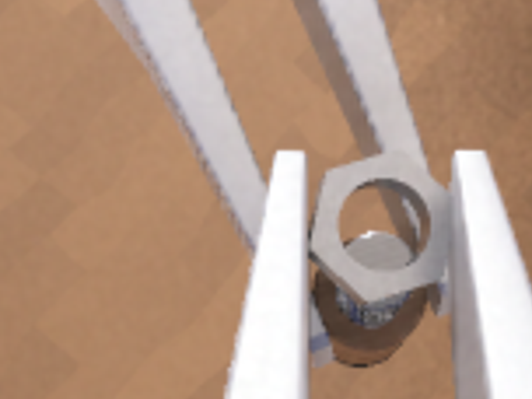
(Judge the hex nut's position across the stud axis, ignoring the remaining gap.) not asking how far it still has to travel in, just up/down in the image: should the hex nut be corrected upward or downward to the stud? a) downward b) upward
a
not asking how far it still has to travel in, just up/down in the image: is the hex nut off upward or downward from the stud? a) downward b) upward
b
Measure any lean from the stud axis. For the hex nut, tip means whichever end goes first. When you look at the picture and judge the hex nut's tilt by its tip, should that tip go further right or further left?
The tip should go further right.
